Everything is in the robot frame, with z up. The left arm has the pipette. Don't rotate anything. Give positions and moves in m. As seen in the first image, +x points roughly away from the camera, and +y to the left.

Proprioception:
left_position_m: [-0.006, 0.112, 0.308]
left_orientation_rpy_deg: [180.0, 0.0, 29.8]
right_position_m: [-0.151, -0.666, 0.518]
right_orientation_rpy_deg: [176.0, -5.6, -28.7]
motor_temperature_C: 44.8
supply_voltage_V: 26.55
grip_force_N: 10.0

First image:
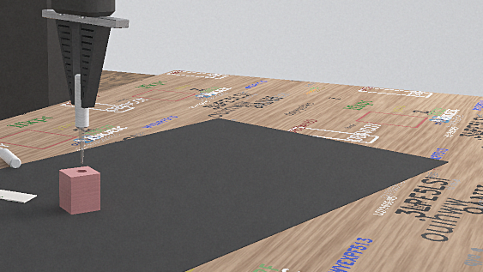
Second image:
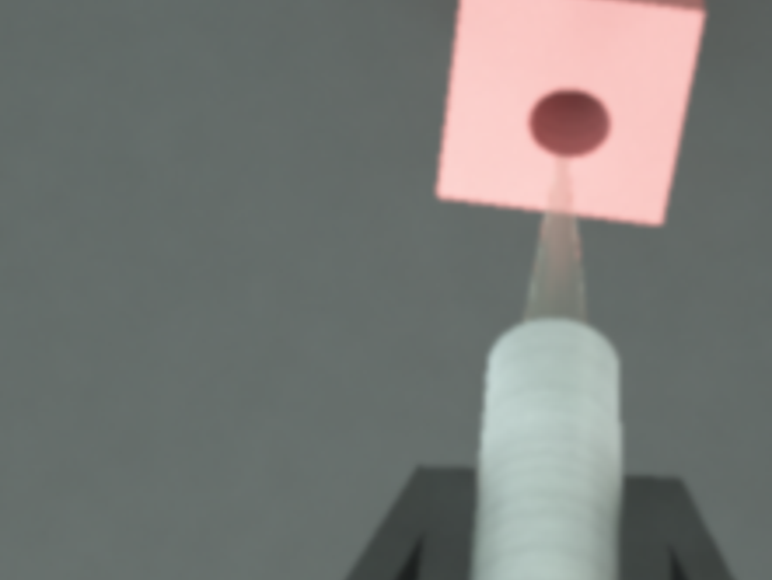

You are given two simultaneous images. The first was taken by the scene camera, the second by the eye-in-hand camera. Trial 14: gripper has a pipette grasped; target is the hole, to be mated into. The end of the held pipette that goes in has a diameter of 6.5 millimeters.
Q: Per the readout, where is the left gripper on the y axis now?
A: 0.112 m

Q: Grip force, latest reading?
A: 10.0 N
